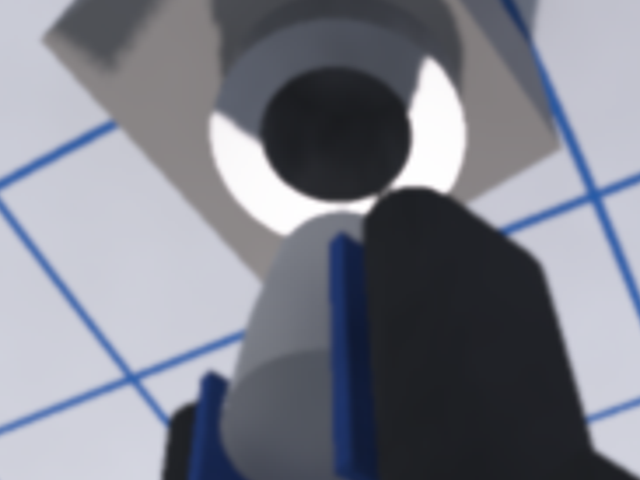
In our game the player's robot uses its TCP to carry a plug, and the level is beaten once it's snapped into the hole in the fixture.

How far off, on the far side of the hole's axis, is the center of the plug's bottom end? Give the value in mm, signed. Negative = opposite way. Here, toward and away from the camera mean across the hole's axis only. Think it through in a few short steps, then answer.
Leading end at [344, 268], hole at [336, 138]
Gap along the axis ≈ 21.0 mm
Pushed straight in, it lands at [352, 181]
Its miss has a component of 41.5 px further from the camera
Scale that way ≈ 6.79 px/mm
Offset = 41.5 / 6.79 = 6.1 mm
Answer: 6.1
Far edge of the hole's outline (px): [330, 204]
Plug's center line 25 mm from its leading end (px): [331, 413]
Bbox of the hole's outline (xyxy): [259, 66, 414, 205]
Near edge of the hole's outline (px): [343, 66]
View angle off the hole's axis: 26 degrees
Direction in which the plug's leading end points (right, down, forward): [0.08, -0.59, 0.81]
